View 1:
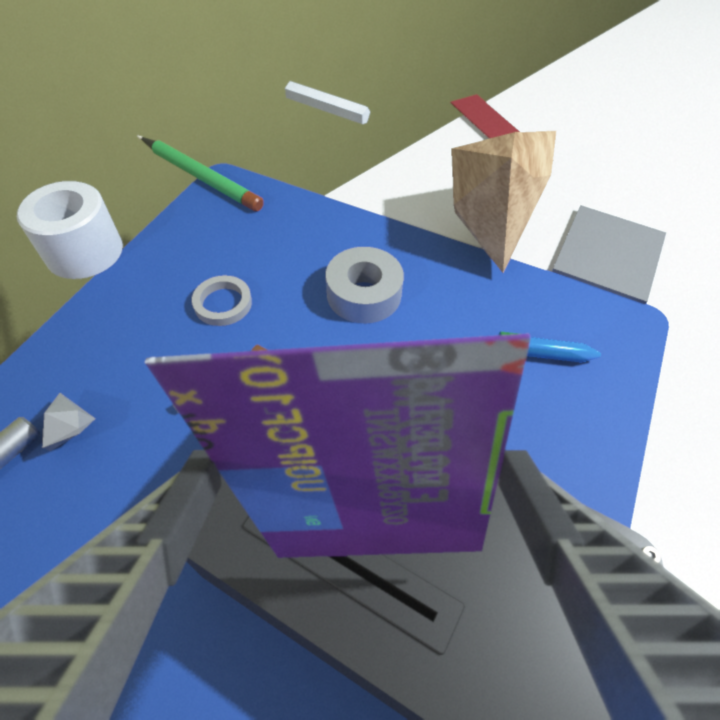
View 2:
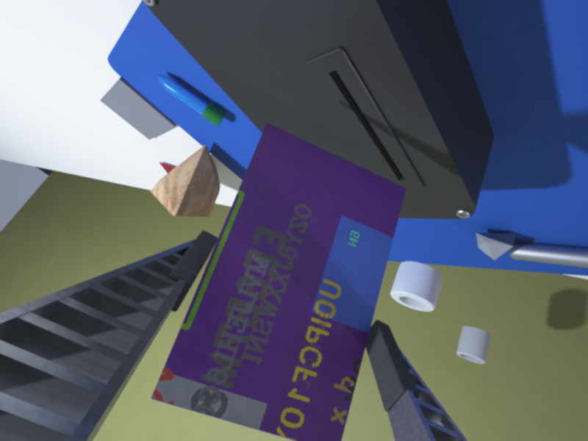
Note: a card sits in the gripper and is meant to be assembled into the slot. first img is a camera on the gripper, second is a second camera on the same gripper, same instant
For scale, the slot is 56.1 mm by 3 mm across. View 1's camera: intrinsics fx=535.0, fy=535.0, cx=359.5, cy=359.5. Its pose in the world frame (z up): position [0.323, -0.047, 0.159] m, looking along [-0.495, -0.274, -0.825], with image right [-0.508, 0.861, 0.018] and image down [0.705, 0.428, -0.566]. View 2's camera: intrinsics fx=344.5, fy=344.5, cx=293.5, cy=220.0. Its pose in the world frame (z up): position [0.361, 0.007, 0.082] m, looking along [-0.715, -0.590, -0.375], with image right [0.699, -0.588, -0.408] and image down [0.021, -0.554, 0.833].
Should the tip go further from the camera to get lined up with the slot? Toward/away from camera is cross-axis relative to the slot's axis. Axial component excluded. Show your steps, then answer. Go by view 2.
View 2: tip at [339, 157], slot at [371, 132]
View 1: tip at [378, 553], slot at [349, 563]
Let g be the gap along the axis, d the offset away from view 2's camera, and s the offset to the right in view 2
s ≈ -7.0 mm
In view 2 it looks 11.3 mm out along the axis: 0.77 g + 0.64 d + 0.02 s = 11.3
In view 1 it looks 2.7 mm out along the axis: 0.23 g + 0.95 d - 0.23 s = 2.7
Solving: g = 17.4 mm, d = -3.1 mm
=> Yes
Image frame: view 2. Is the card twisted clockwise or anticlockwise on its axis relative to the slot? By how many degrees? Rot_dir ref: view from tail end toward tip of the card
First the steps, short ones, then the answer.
Across its tip, its midline runs from [270, 124] to [402, 186]
Matched to the slot, that would run from [290, 109] to [375, 193]
So it's rolled about 31° anticlockwise
=> 31 degrees anticlockwise
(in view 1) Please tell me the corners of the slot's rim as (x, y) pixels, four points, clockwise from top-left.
[274, 511], [438, 612], [433, 622], [268, 519]
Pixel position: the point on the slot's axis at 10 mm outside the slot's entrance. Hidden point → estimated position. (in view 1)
[349, 554]
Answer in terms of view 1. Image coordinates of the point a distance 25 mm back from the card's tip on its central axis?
[370, 516]
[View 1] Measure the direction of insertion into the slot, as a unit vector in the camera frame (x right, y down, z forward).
[-0.02, 0.57, 0.82]
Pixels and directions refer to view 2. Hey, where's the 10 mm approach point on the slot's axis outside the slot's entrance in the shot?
[362, 153]
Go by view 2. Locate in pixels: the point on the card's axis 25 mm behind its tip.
[317, 222]
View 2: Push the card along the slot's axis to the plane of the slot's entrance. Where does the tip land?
[356, 119]
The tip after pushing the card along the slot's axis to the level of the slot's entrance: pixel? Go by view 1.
[375, 569]
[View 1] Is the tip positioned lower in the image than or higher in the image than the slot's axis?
Lower
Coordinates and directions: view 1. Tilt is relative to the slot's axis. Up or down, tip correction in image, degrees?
Up 4°
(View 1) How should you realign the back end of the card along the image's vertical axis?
Tilt it down
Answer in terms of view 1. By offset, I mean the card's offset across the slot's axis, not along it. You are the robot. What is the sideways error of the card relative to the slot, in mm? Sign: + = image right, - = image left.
+7.6 mm
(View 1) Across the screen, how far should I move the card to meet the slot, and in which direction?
7.6 mm to the left
